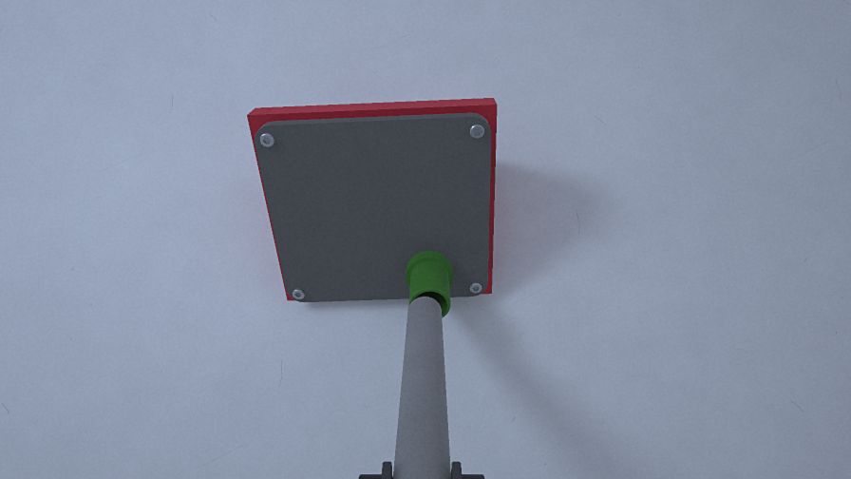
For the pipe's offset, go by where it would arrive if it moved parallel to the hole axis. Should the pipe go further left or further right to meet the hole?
right
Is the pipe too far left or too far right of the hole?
left
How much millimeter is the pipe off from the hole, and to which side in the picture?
2 mm to the left
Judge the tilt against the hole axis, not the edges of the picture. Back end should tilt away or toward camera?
away
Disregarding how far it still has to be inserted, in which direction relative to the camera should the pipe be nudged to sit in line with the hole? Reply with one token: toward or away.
toward
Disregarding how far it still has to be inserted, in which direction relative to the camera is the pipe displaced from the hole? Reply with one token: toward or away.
away
